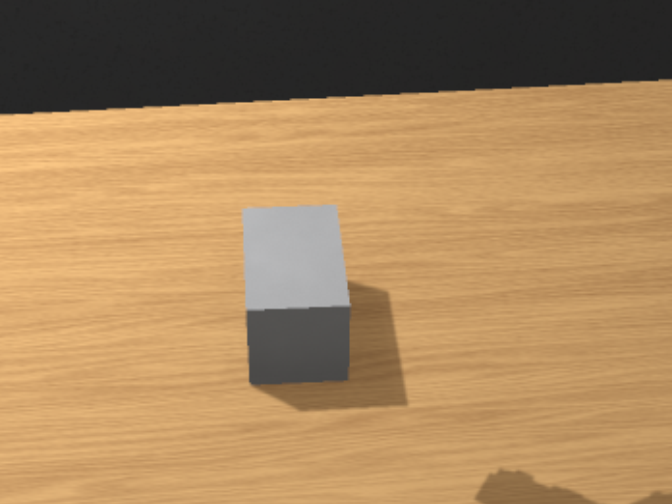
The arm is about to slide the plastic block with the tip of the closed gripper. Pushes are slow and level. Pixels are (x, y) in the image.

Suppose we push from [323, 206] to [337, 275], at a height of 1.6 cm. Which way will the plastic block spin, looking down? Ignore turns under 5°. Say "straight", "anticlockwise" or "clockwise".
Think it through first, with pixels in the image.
In the image, it goes mostly down.
The center of mass is at [294, 292]. Projected to the push's height, it's at [294, 303].
The push's line passes right of the center of mass.
Pushing down, right of the center of mass, turns it clockwise.
Answer: clockwise
